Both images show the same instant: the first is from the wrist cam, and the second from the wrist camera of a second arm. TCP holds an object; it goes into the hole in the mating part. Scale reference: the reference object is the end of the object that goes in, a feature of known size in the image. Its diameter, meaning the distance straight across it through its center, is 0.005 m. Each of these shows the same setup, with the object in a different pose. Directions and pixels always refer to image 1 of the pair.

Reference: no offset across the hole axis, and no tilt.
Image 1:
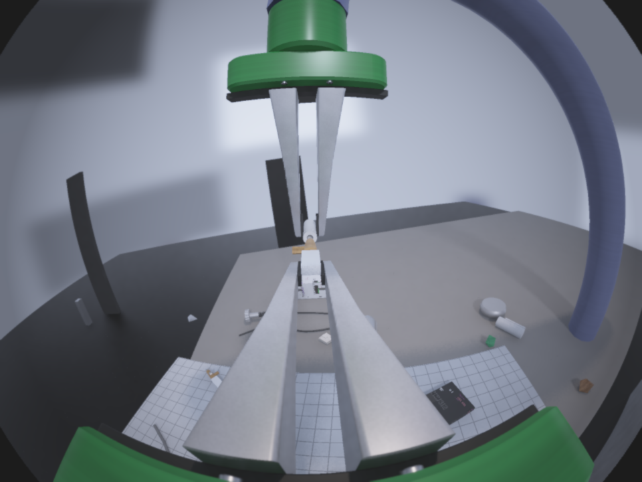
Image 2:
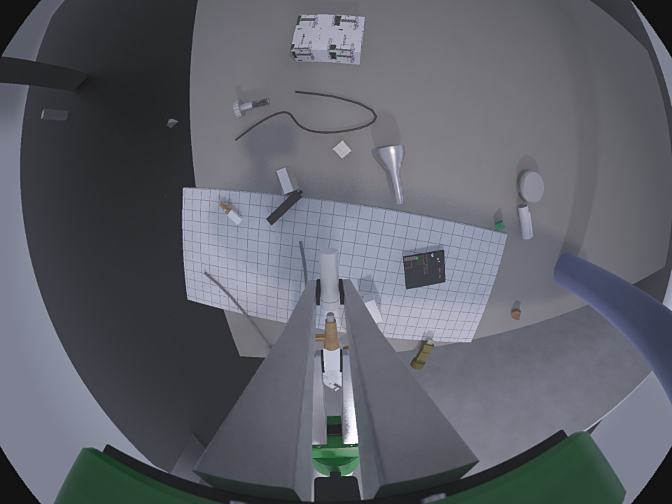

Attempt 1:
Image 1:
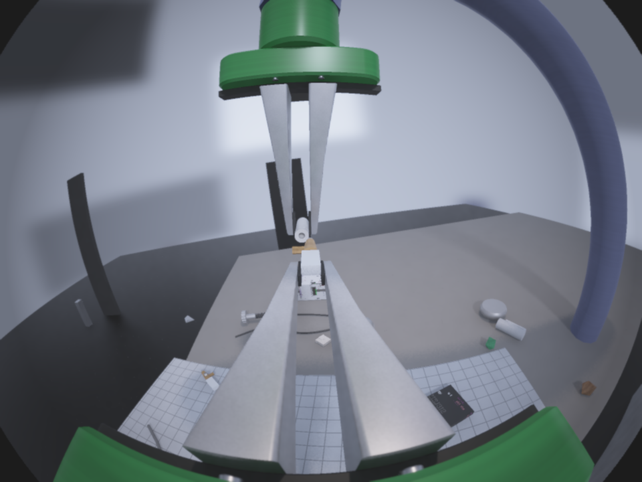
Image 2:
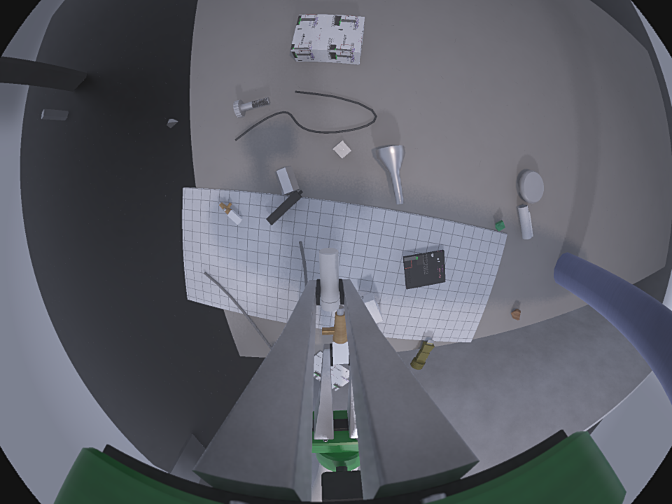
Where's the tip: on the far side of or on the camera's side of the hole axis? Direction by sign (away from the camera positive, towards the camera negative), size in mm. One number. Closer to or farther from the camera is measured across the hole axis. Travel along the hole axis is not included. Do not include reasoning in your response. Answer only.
3

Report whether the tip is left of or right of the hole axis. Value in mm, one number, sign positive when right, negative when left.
7
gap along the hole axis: 3 mm

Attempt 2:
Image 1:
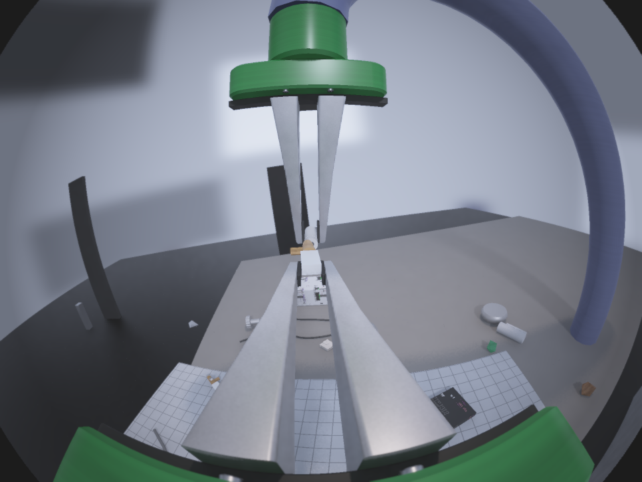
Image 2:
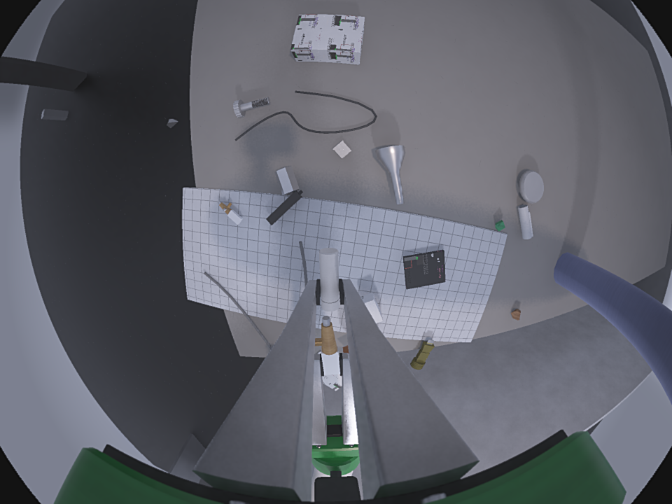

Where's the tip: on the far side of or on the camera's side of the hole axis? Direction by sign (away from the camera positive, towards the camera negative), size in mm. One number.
-4

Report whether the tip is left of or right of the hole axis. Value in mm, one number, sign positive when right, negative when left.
-3
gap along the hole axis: 6 mm

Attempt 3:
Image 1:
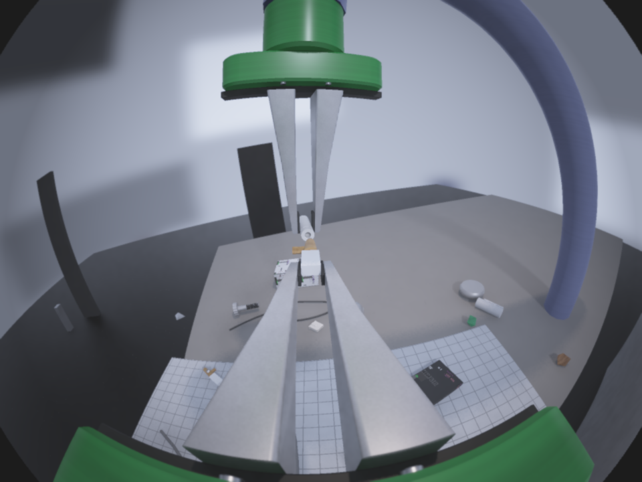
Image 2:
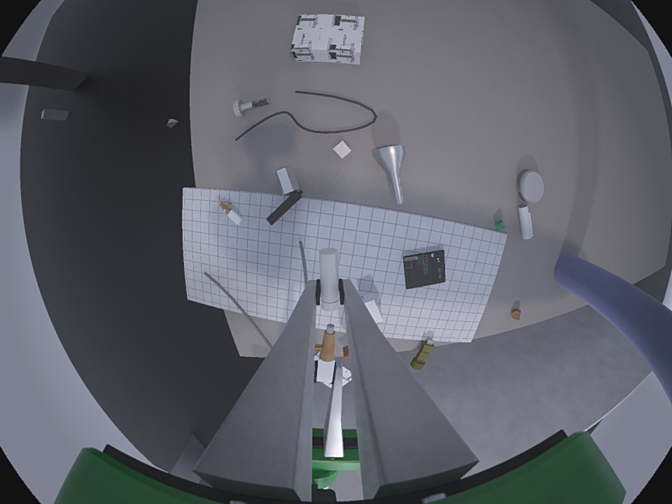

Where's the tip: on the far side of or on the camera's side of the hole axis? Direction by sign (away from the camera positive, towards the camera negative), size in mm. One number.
-1
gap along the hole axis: 14 mm

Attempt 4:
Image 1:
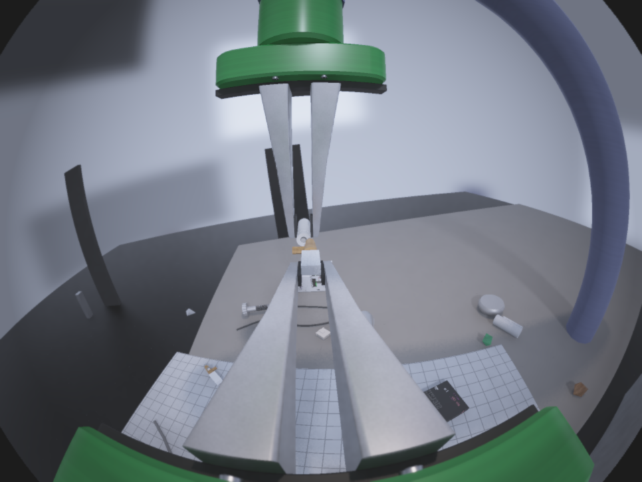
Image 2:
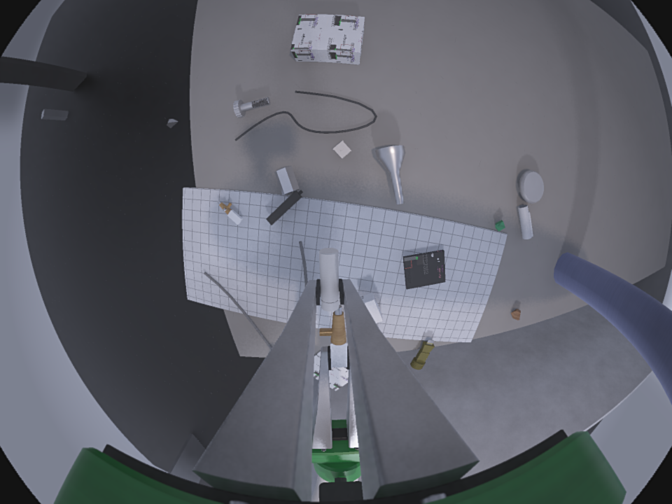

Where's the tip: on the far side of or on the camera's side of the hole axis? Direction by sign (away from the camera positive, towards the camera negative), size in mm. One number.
0

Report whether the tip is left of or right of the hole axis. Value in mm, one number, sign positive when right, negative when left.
5
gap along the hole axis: 0 mm

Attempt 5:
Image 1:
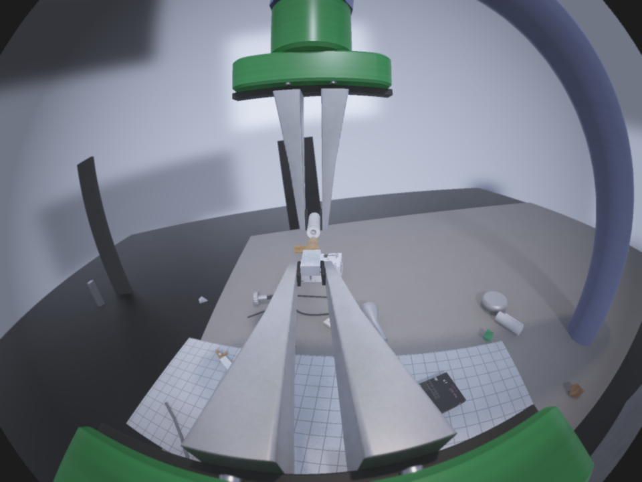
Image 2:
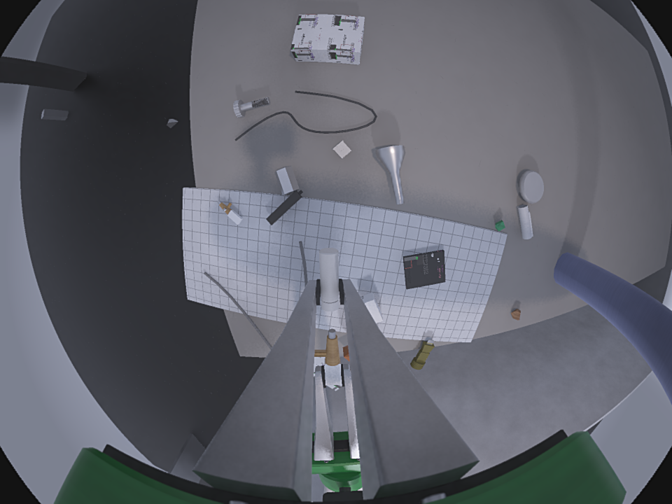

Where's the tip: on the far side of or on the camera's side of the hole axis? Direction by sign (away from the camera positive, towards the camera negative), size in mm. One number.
-2

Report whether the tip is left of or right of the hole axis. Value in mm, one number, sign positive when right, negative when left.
1
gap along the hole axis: 18 mm
